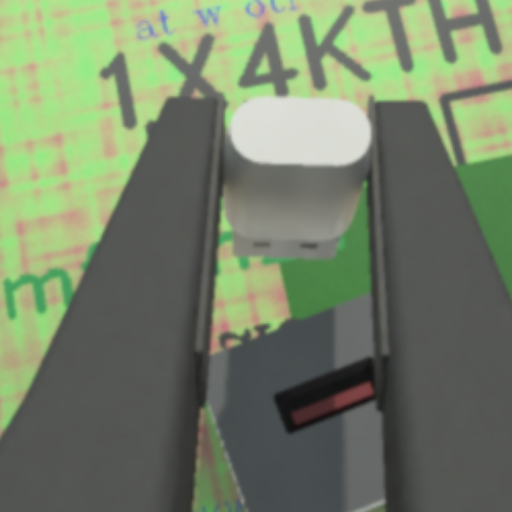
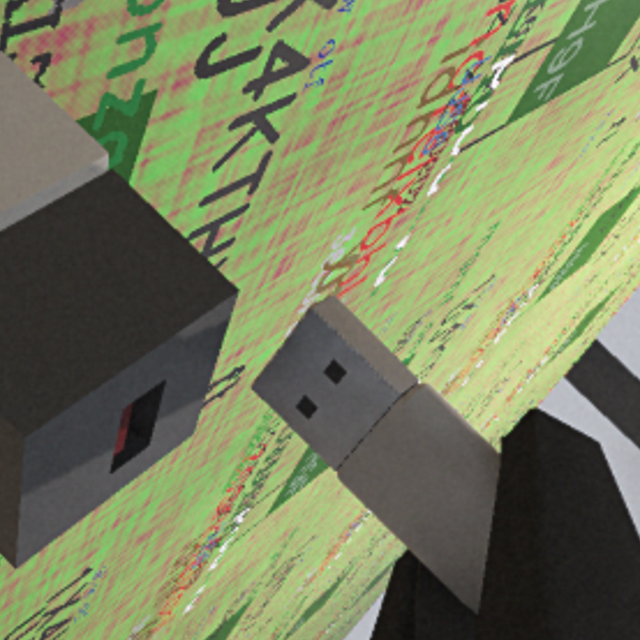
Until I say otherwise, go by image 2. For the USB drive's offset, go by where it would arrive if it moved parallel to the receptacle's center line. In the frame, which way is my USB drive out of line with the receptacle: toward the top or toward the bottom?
top

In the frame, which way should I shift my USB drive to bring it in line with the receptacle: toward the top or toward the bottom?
bottom

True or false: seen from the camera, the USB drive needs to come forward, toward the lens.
True

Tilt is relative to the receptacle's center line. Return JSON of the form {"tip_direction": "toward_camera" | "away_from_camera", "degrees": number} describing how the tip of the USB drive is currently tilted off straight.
{"tip_direction": "toward_camera", "degrees": 4}

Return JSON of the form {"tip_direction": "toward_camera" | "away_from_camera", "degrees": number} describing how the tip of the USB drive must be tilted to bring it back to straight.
{"tip_direction": "away_from_camera", "degrees": 4}

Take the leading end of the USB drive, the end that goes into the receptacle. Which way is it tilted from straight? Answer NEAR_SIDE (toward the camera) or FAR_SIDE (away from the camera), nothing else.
NEAR_SIDE
